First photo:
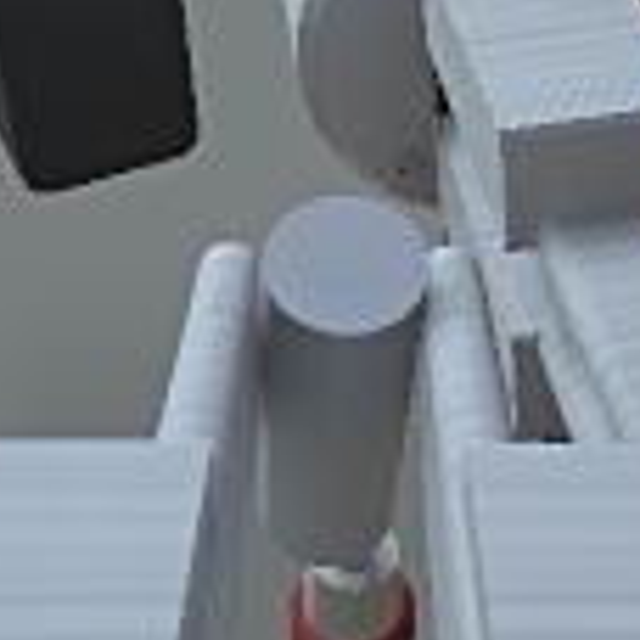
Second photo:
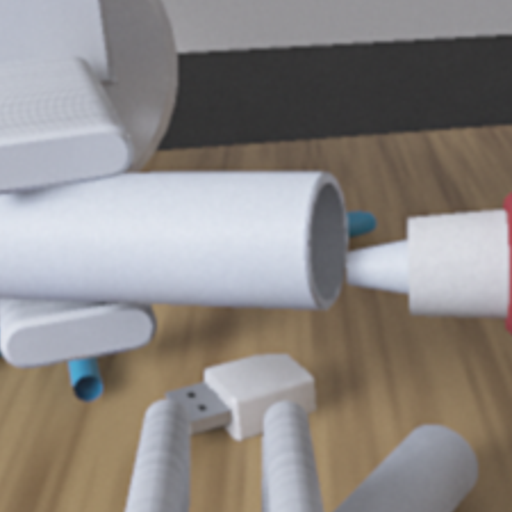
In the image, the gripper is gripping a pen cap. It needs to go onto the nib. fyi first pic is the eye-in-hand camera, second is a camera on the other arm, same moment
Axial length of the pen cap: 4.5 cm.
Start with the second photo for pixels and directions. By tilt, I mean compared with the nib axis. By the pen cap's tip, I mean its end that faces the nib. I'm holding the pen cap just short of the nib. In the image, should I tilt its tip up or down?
Up
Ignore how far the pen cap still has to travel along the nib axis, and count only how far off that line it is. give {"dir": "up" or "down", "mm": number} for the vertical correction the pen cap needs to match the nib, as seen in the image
{"dir": "down", "mm": 2.8}
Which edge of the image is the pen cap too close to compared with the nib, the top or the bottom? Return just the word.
top
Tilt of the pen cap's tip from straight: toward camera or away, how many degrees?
Toward, 12°
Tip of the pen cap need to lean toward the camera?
No
